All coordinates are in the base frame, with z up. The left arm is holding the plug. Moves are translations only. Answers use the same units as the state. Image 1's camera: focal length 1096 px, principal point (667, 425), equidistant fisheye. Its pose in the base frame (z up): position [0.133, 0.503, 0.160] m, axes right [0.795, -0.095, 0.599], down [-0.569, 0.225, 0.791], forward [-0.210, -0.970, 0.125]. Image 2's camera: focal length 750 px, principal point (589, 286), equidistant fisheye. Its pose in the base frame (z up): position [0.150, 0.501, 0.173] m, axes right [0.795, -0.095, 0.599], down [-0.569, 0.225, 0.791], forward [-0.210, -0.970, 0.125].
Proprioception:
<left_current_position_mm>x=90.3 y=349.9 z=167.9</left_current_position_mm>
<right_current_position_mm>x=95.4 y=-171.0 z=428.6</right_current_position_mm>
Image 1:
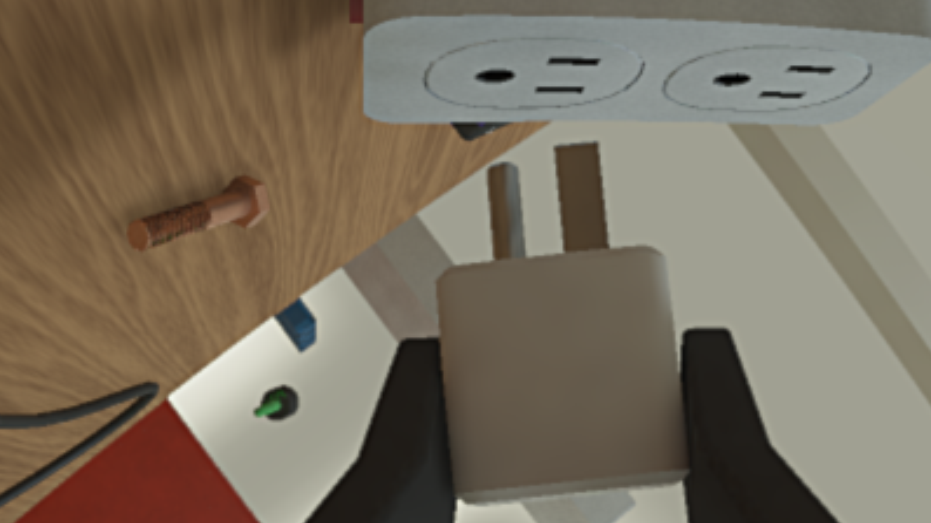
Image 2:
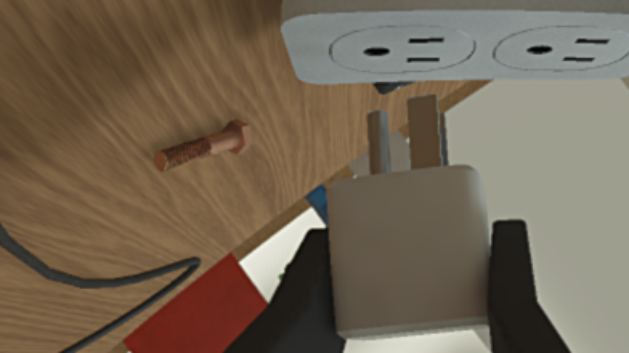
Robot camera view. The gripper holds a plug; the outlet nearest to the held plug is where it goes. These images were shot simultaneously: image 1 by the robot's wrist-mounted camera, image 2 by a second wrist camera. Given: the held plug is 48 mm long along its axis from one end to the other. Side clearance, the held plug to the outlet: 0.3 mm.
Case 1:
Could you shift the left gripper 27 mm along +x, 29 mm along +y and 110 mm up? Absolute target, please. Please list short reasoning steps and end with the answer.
Now at x=90.3 y=349.9 z=167.9
Move by x=27.0 y=29.0 z=110.0
x: 90.3 + 27.0 = 117.3
y: 349.9 + 29.0 = 378.9
z: 167.9 + 110.0 = 277.9
=> x=117.3 y=378.9 z=277.9
